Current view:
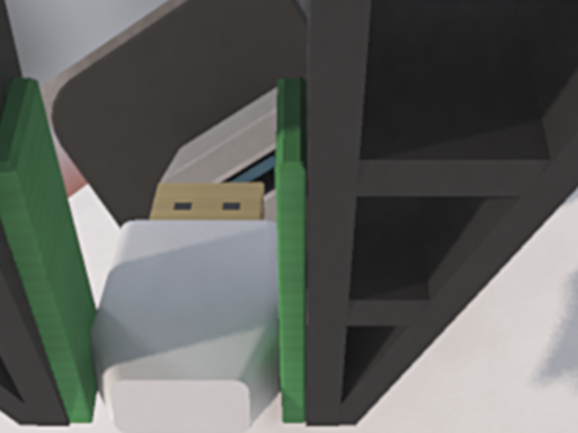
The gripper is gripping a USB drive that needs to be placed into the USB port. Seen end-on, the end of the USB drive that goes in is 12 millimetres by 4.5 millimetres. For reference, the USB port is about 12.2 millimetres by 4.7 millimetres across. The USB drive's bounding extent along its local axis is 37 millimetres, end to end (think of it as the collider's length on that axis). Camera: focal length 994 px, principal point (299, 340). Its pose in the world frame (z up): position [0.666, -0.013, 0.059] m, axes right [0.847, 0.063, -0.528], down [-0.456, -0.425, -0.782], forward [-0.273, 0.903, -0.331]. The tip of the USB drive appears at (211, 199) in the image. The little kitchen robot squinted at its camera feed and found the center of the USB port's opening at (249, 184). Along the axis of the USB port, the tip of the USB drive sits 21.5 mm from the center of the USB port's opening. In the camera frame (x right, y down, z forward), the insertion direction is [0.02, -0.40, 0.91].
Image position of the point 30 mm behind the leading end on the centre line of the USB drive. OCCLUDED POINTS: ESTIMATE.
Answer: (188, 357)
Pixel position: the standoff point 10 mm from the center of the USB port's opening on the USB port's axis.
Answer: (243, 205)
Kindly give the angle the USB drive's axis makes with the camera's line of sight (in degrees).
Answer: 29°
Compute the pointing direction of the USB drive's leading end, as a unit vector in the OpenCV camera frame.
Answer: [0.00, -0.59, 0.80]
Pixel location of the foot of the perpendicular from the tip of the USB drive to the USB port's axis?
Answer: (235, 232)
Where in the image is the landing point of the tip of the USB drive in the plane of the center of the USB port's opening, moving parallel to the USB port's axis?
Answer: (228, 155)
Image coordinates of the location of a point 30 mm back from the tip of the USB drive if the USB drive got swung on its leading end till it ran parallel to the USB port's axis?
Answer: (175, 293)
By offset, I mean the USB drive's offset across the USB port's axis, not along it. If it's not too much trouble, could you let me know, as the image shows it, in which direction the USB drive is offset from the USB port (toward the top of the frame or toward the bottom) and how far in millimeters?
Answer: Toward the top of the frame, 4.0 mm
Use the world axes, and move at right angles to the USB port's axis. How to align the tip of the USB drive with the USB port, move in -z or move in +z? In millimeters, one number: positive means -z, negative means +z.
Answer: 4.8
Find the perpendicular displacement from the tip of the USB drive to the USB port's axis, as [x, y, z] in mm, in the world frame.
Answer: [0.2, 0.0, -4.8]
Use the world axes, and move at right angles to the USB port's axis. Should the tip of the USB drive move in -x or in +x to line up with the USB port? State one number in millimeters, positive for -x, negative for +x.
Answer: -0.2
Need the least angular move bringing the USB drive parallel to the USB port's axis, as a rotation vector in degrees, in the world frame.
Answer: [-11, -1, 6]
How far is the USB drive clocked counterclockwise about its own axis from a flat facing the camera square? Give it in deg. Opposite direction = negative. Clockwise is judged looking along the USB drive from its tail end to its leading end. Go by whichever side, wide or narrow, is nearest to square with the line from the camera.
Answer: 10
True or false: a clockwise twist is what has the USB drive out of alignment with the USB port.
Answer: True
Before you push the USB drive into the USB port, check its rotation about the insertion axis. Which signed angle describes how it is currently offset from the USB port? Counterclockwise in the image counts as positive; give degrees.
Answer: -32°
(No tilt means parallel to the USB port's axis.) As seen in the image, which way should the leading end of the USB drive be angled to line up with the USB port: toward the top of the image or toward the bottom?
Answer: bottom
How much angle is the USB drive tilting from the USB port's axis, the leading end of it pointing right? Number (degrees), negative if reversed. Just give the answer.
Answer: -1
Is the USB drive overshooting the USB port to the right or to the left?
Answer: left
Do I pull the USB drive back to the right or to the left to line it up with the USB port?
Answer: right
